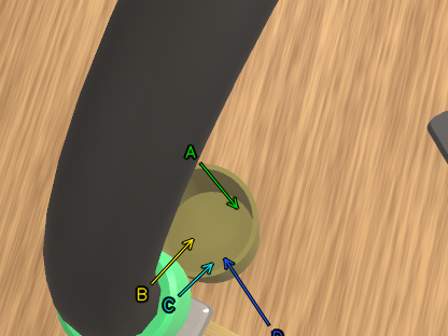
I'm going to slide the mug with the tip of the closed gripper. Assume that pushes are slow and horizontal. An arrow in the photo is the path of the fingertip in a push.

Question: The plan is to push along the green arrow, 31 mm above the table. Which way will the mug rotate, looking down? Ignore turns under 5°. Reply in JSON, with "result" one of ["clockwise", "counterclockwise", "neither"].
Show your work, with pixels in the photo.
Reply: The push goes from (200, 163) to (236, 207).
In the photo, it goes mostly down.
The center of mass is at (202, 223).
The push's line passes right of the center of mass.
Pushing down, right of the center of mass, turns it clockwise.
Answer: {"result": "clockwise"}
